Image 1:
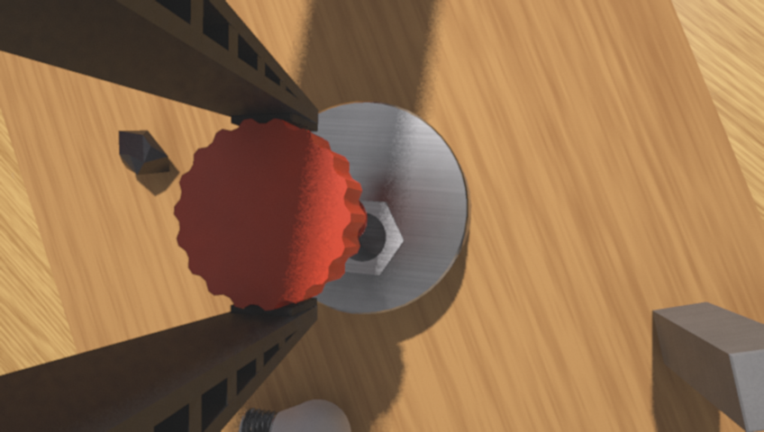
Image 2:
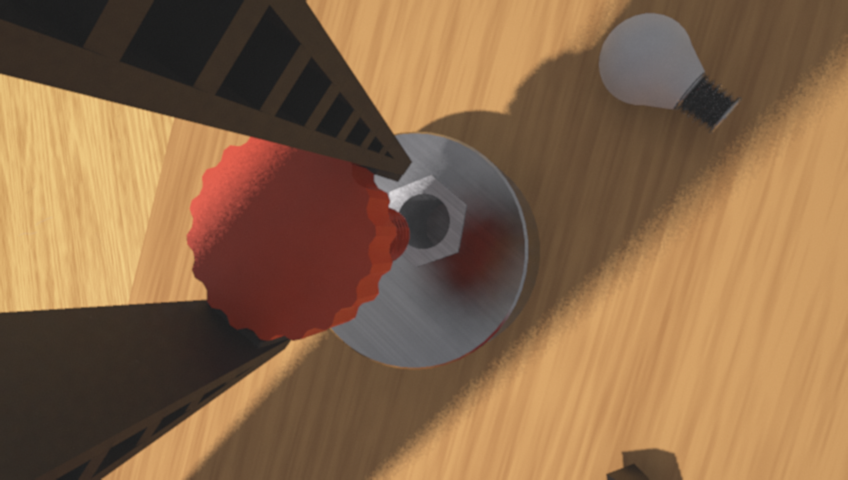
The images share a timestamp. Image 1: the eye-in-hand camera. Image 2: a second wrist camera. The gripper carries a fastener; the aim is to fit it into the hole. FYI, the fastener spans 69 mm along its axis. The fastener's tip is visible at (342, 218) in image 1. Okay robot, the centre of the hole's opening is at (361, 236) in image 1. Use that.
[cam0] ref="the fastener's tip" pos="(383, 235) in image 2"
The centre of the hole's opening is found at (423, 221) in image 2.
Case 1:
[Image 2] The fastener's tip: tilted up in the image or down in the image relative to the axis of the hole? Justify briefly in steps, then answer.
Tip at (383, 235)
50 mm back along its center line: (314, 235)
If it were straight, that would be at (311, 226)
The difference has a component of 7.8 px down in the image
At about 3.9 px/mm, that's 7.8 / 3.9 = 2.0 mm
Its tail end leans asin(2.0 / 50) = 2° that way, so its tip points up in the image
=> up

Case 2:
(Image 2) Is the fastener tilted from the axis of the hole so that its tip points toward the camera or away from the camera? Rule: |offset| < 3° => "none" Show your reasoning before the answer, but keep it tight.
If it were straight, the fastener would be seen about 22° from end-on
It's seen about 20° from end-on
Its tail end leans 22 - 20 = 2° toward the camera, so its tip points away from the camera
=> none

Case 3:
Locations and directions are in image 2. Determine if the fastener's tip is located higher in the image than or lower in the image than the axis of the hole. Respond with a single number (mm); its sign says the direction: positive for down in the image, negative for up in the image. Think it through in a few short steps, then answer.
Tip at (383, 235), hole at (423, 221)
Gap along the axis ≈ 30.1 mm
Pushed straight in, it lands at (411, 238)
Its miss has a component of 18.6 px down in the image
Scale that way ≈ 2.58 px/mm
Offset = 18.6 / 2.58 = 7.2 mm
=> 7.2

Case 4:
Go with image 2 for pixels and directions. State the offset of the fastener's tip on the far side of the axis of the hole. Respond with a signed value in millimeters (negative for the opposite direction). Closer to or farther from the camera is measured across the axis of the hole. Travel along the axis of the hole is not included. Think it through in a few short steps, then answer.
Image 2: tip at (383, 235), hole at (423, 221)
Image 1: tip at (342, 218), hole at (361, 236)
Let g be the gap along the axis, d the offset away from image 2's camera, and s the offset downward in image 2
s ≈ 7.2 mm
In image 2 it looks 12.3 mm out along the axis: 0.31 g + 0.95 d - 0.05 s = 12.3
In image 1 it looks 5.9 mm out along the axis: 0.24 g - 0.93 d + 0.28 s = 5.9
Solving: g = 30.0 mm, d = 3.6 mm
=> 3.6
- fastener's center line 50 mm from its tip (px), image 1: (288, 215)
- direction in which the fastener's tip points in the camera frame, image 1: [0.23, 0.02, 0.97]
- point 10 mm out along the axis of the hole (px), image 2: (414, 219)
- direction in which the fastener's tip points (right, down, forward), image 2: [0.28, -0.01, 0.96]
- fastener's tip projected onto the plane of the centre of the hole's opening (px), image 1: (361, 218)
